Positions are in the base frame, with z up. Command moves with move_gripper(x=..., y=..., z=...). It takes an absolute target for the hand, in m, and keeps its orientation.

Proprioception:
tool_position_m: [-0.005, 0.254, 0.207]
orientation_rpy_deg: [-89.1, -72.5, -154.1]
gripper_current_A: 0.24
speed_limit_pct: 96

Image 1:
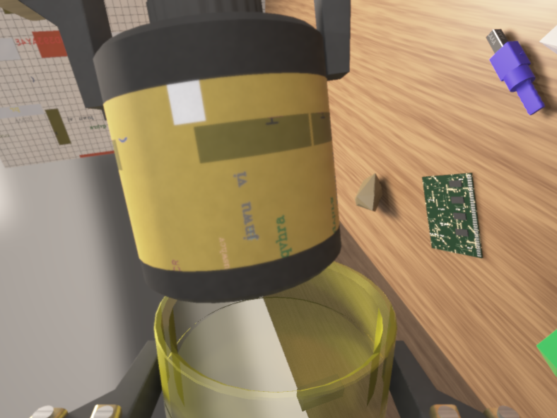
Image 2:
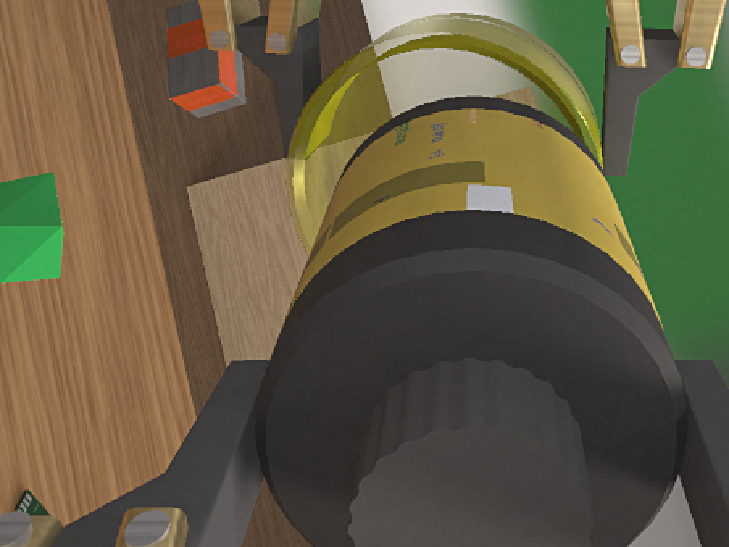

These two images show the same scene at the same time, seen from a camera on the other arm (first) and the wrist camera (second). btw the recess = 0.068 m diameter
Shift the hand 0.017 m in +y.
move_gripper(x=-0.005, y=0.271, z=0.207)
